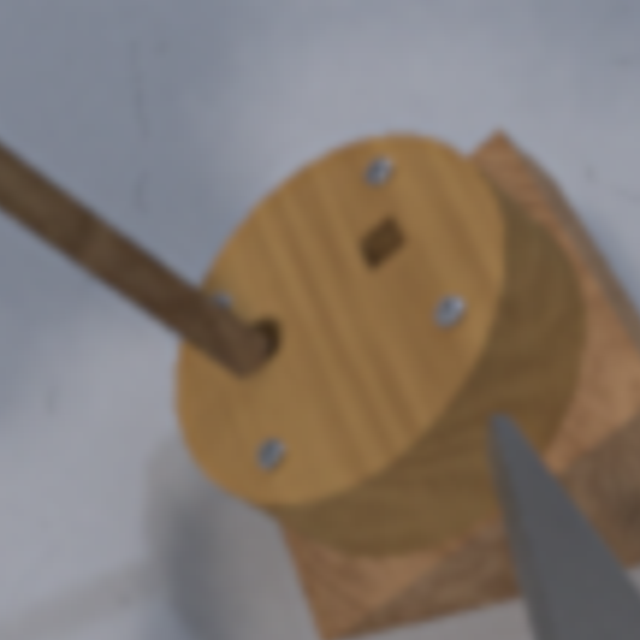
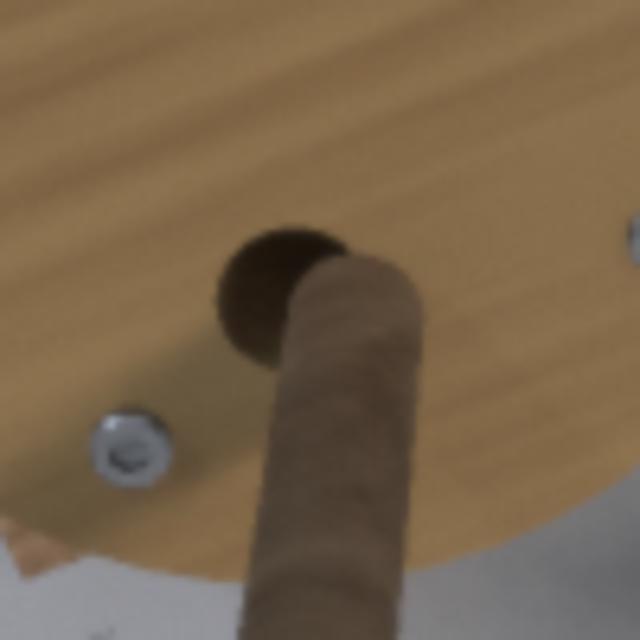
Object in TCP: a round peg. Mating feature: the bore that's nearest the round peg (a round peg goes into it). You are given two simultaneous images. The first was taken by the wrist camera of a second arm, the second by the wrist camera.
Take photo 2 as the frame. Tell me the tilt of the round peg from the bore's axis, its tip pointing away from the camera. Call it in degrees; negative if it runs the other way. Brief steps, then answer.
Tip at (357, 309)
30 mm back along its center line: (329, 537)
If it were straight, that would be at (346, 537)
The difference has a component of 1.1 px away from the camera
At about 17.32 px/mm, that's 1.1 / 17.32 = 0.1 mm
Its rear end leans asin(0.1 / 30) = 0° that way
Final answer: 0
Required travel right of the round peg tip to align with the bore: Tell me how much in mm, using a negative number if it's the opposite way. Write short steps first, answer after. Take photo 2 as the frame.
Tip at (357, 309), bore at (295, 301)
Gap along the axis ≈ 1.3 mm
Pushed straight in, it lands at (357, 301)
Its miss has a component of 62.5 px right
Scale that way ≈ 16.98 px/mm
Offset = 62.5 / 16.98 = 3.7 mm
Final answer: -3.7
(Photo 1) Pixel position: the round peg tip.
(253, 358)
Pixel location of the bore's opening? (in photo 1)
(260, 342)
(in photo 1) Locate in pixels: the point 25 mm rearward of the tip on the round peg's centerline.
(149, 284)
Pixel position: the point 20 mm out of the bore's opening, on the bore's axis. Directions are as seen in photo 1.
(178, 287)
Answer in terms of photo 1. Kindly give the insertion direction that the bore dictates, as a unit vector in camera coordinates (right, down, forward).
[0.63, 0.52, 0.57]
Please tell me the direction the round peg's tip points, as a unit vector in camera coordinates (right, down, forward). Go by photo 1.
[0.63, 0.54, 0.55]
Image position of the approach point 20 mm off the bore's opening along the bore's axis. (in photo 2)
(283, 445)
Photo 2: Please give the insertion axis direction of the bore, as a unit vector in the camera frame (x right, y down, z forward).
[-0.02, -0.33, 0.94]
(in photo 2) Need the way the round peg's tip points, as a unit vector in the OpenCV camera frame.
[0.01, -0.33, 0.94]
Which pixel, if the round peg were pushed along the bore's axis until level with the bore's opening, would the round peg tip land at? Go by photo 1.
(258, 362)
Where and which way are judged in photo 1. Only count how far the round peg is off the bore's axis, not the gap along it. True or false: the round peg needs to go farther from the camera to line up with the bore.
True
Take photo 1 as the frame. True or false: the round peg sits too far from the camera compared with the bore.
False
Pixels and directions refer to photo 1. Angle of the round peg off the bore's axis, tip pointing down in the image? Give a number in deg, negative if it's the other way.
1
